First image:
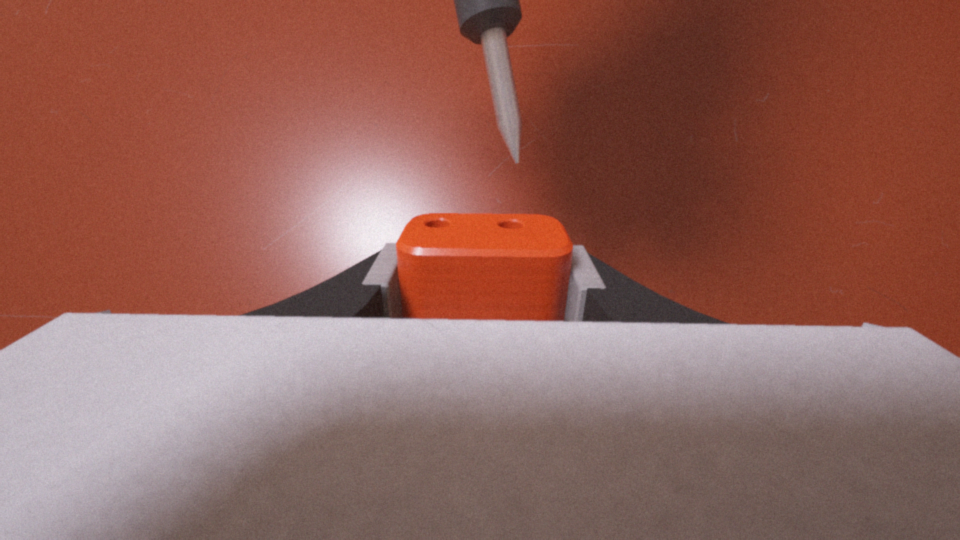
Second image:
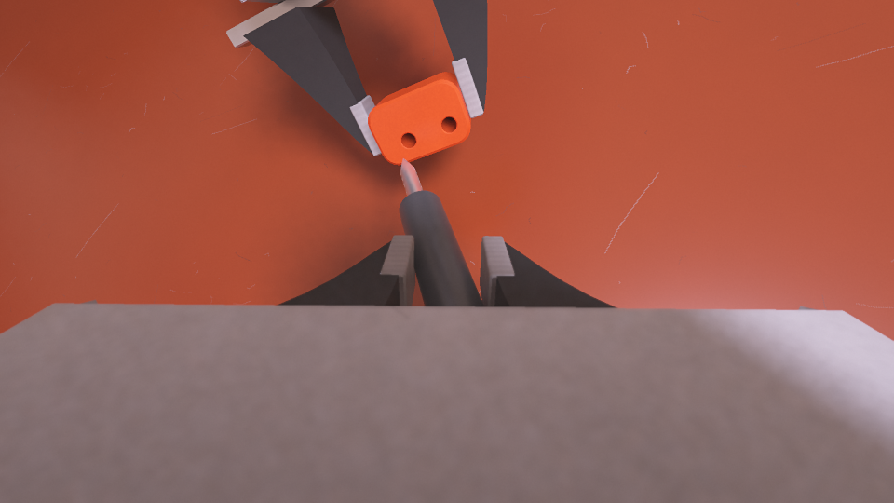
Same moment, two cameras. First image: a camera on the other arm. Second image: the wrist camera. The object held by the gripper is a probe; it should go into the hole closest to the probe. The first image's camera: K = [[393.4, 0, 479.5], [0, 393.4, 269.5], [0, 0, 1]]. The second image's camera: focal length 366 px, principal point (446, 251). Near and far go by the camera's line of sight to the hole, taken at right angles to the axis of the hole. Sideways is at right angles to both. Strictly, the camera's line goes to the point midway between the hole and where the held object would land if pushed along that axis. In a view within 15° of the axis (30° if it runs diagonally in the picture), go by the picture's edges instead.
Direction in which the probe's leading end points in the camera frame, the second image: [-0.26, -0.69, 0.68]
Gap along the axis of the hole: 1.37 cm
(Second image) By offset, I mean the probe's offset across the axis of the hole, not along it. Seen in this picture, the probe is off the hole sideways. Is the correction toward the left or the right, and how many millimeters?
Toward the left, 1.4 mm
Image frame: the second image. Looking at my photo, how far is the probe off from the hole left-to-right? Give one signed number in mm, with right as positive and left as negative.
+1.4 mm
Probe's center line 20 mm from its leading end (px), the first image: (499, 72)
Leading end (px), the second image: (403, 159)
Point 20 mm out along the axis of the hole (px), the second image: (400, 157)
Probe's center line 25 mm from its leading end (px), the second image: (417, 199)
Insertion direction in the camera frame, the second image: [0.06, -0.55, 0.83]
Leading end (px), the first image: (517, 163)
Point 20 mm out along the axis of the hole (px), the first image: (515, 136)
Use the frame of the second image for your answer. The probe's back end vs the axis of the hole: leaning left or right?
Right
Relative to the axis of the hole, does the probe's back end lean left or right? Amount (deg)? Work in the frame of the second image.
22° right
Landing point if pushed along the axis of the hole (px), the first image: (514, 220)
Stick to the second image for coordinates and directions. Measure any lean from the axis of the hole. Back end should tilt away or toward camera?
toward
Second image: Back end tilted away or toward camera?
away
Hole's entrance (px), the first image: (510, 223)
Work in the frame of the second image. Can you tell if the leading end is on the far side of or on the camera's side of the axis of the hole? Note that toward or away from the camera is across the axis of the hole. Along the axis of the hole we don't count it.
Far side
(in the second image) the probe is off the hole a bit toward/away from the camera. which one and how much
away, 2.4 mm
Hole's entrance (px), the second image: (408, 141)
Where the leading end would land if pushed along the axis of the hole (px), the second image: (409, 147)
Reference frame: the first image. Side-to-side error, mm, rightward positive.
0.8 mm
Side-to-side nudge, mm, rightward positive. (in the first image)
-0.8 mm
